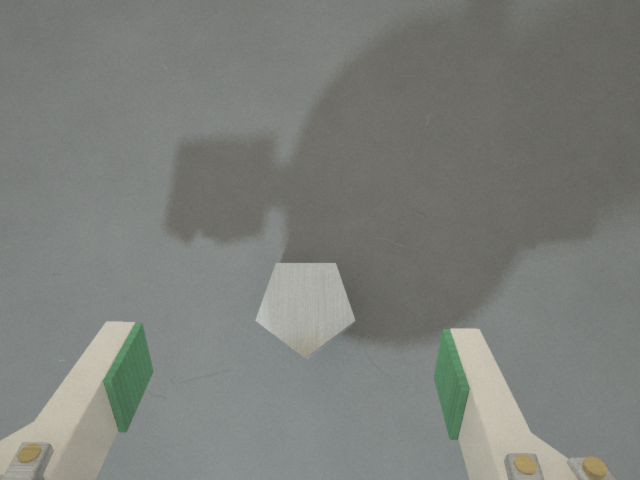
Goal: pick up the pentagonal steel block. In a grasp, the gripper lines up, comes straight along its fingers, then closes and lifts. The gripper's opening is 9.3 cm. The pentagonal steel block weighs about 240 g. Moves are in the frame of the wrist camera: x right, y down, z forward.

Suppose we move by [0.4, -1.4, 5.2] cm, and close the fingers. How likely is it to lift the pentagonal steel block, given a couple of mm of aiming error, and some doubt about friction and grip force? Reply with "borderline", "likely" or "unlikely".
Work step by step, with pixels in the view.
Open fingertips: [202, 286] and [417, 290]
Their height above the table: 1.9 cm
Way in: clear.
The fingers overlap it by 2.4 cm from their tips.
Width at the pads: 3.9 cm
Once gripped, the pads press on it head-on.
Weight: about 240 g
Center of mass: [306, 308]
The pads can hold that.
Answer: likely

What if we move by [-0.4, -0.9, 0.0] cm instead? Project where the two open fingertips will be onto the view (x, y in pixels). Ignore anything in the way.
[136, 320] and [424, 326]
